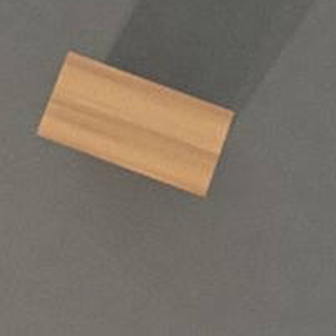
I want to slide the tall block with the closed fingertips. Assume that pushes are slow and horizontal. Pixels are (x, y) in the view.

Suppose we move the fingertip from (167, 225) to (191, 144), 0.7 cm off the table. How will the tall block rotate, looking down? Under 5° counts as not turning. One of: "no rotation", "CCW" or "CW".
CCW
